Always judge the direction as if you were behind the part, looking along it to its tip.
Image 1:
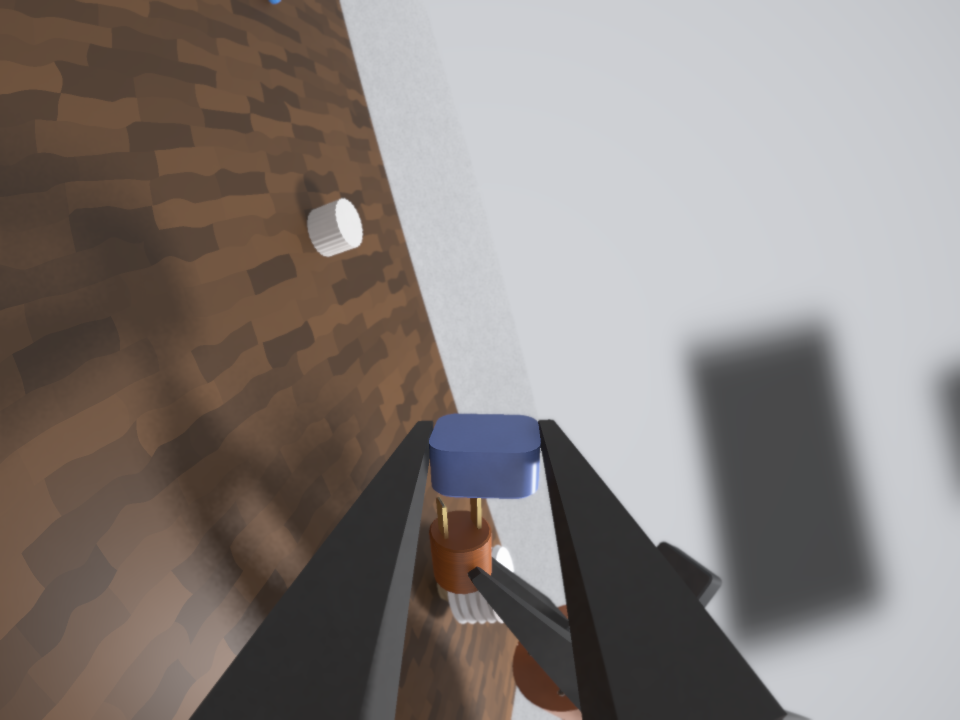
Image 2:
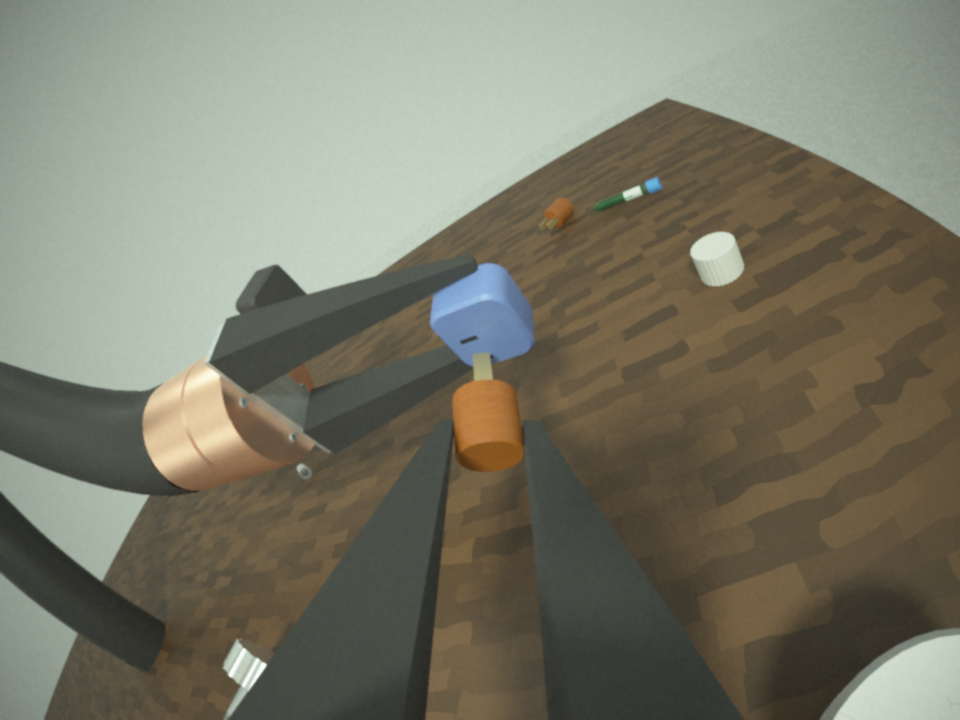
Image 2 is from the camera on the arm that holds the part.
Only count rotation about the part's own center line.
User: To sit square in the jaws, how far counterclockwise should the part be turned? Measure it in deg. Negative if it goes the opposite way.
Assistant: 0
